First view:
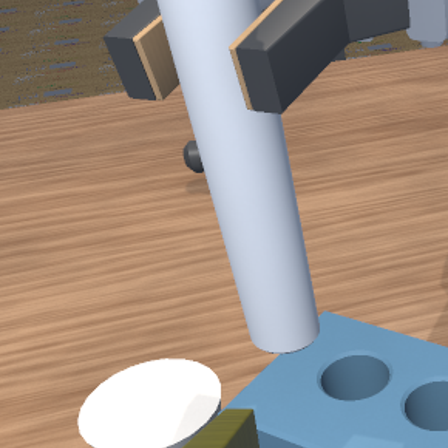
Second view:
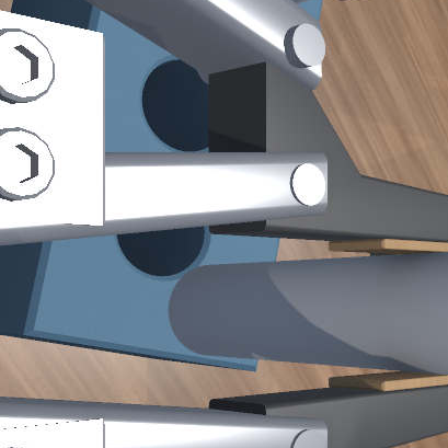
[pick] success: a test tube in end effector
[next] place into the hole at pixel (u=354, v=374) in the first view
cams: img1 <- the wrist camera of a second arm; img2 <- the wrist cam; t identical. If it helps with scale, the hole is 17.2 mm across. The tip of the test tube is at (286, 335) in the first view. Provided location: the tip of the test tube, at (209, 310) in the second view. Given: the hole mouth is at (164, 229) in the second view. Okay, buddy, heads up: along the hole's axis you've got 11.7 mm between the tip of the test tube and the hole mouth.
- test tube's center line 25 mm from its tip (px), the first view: (264, 239)
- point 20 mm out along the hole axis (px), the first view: (342, 308)
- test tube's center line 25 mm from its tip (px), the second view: (284, 311)
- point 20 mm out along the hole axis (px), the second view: (220, 226)
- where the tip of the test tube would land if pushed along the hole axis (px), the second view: (177, 308)
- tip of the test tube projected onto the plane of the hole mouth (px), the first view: (296, 372)

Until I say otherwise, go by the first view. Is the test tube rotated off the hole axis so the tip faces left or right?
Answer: left

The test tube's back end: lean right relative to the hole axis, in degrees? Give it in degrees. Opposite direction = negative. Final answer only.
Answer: 2

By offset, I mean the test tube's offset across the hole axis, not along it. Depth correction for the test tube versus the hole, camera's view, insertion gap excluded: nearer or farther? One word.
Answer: nearer

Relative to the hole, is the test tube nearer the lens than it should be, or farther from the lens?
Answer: Farther

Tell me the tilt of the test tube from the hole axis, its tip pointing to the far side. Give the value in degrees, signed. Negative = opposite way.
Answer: -1

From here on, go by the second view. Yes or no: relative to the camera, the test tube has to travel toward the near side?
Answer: Yes

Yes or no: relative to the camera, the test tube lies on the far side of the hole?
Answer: Yes
